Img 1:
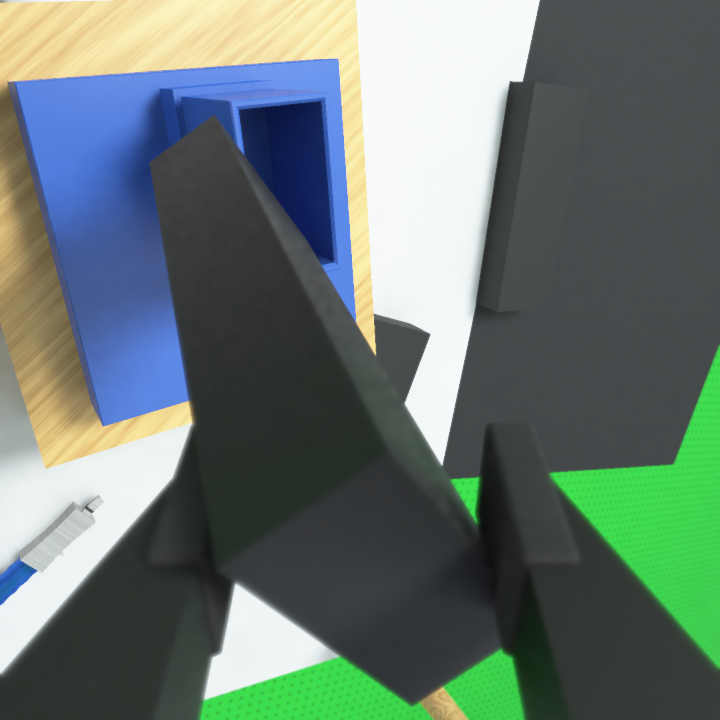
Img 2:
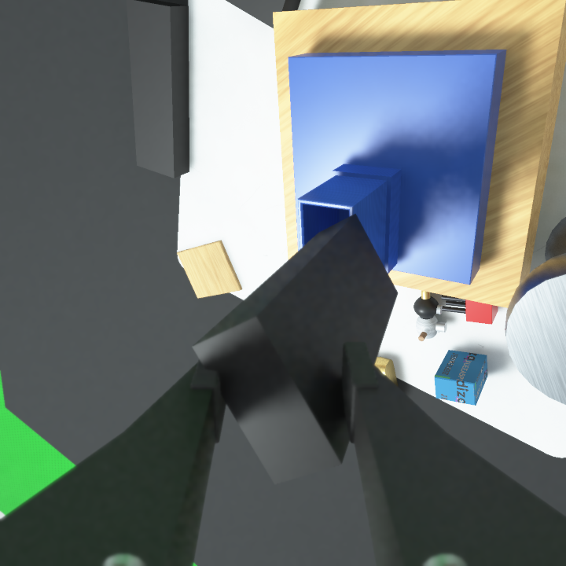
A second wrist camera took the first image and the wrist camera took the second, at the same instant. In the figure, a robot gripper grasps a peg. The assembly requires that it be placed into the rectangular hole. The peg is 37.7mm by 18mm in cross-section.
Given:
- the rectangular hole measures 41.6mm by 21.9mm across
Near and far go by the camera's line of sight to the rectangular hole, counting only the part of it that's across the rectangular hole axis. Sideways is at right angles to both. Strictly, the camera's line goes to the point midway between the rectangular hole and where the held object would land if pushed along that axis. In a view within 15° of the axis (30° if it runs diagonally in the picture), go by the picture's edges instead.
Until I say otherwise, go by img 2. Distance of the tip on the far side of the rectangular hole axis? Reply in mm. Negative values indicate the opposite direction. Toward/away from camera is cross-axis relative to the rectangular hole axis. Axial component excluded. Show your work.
Img 2: tip at (358, 262), rectangular hole at (325, 252)
Img 1: tip at (233, 203), rectangular hole at (291, 192)
Let g be the gap along the axis, d the offset away from img 2's camera, and s the offset downward in img 2
s ≈ 12.5 mm
In img 2 it looks -7.7 mm out along the axis: 0.59 g + 0.81 d - 0.04 s = -7.7
In img 1 it looks 6.7 mm across the axis (down is positive): -0.95 d - 0.31 s = 6.7
Solving: g = 3.1 mm, d = -11.1 mm
Answer: -11.1
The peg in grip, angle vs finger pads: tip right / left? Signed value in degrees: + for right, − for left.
18
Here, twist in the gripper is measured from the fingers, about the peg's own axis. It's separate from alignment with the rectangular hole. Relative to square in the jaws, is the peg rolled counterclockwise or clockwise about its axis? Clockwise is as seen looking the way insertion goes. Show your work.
Across its tip, its midline runs from (336, 223) to (379, 301)
Square in the fingers, that would run from (360, 218) to (356, 304)
So it's rolled about 31° counterclockwise
Answer: counterclockwise
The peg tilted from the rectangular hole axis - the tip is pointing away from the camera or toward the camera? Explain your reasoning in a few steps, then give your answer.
Tip at (358, 262)
50 mm back along its center line: (331, 303)
If it were straight, that would be at (299, 319)
The difference has a component of 30.8 px toward the camera
At about 2.21 px/mm, that's 30.8 / 2.21 = 13.9 mm
Its back end leans asin(13.9 / 50) = 16° that way, so its tip points away from the camera
Answer: away
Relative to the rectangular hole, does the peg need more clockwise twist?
Yes.
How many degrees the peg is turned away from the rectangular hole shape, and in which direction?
31° counterclockwise
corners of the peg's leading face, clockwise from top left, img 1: (149, 162), (214, 114), (306, 239), (249, 280)
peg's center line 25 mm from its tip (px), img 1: (251, 245)
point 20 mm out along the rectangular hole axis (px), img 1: (328, 204)
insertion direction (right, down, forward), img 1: [-0.51, -0.33, 0.79]
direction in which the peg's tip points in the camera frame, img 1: [-0.30, -0.53, 0.79]
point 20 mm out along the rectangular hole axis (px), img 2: (303, 271)
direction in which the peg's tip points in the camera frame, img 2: [0.30, -0.30, 0.90]
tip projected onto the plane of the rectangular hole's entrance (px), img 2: (361, 259)
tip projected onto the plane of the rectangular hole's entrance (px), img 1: (228, 201)
